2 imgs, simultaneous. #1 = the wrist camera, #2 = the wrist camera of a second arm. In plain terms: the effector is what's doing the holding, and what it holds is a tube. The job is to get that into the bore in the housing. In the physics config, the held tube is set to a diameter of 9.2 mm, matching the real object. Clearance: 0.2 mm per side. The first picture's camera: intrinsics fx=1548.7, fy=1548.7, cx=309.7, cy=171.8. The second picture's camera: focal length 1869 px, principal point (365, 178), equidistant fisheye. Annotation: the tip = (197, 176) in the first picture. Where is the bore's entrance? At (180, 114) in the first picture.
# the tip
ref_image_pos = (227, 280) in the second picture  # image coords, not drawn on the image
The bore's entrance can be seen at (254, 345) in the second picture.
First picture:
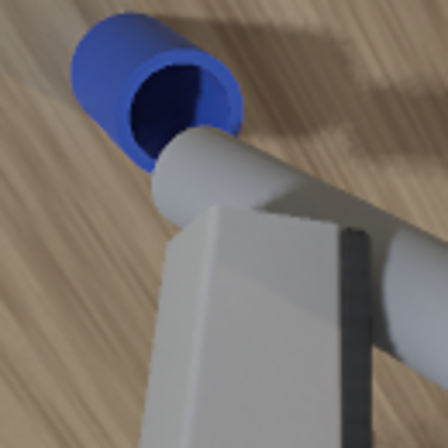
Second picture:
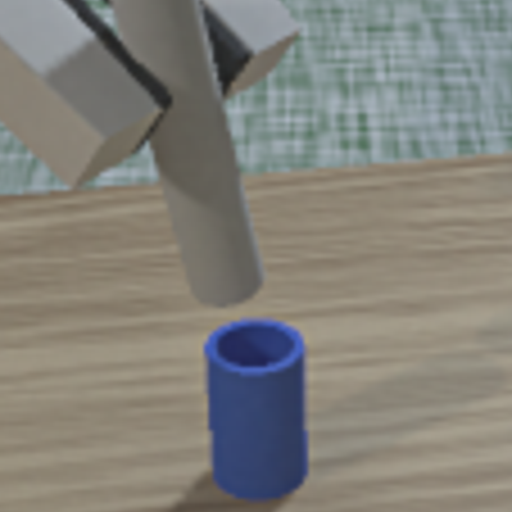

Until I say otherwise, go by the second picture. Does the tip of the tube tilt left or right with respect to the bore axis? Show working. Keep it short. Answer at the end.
Tip at (227, 280)
30 mm back along its center line: (176, 85)
If it were straight, that would be at (216, 52)
The difference has a component of 40.7 px left
At about 8.95 px/mm, that's 40.7 / 8.95 = 4.5 mm
Its rear end leans asin(4.5 / 30) = 9° that way, so its tip points right
Answer: Right
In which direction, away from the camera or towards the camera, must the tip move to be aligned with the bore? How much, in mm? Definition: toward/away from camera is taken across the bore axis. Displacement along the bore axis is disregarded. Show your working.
The second picture: tip at (227, 280), bore at (254, 345)
The first picture: tip at (197, 176), bore at (180, 114)
Let g be the gap along the axis, d the offset away from the second picture's camera, and s the offset to the right in the second picture
s ≈ -3.0 mm
In the second picture it looks 8.0 mm out along the axis: 0.84 g + 0.54 d = 8.0
In the first picture it looks 3.2 mm across the axis (down is positive): 0.92 d - 0.39 s = 3.2
Solving: g = 8.1 mm, d = 2.2 mm
Answer: 2.2 mm towards
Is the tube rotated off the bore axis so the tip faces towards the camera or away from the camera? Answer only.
Away
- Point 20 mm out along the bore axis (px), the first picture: (249, 172)
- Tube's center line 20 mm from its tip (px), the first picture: (331, 250)
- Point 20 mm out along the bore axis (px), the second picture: (248, 201)
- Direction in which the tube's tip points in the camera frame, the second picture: [0.14, 0.75, 0.65]
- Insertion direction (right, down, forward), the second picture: [0.00, 0.88, 0.47]
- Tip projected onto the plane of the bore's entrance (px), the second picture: (229, 336)
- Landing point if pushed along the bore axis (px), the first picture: (172, 153)
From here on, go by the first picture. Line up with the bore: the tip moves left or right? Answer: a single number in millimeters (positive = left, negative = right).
-0.8
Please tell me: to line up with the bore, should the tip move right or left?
Right
